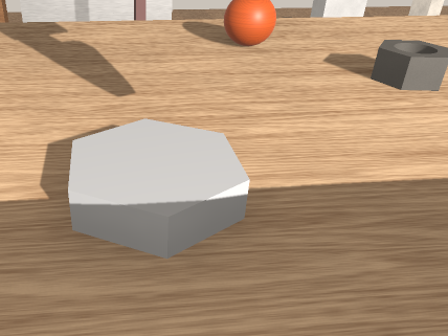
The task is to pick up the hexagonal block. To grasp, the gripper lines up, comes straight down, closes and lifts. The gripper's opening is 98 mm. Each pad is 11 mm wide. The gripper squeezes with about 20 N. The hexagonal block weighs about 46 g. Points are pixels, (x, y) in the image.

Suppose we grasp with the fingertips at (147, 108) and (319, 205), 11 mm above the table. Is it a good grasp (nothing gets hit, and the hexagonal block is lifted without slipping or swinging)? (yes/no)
no
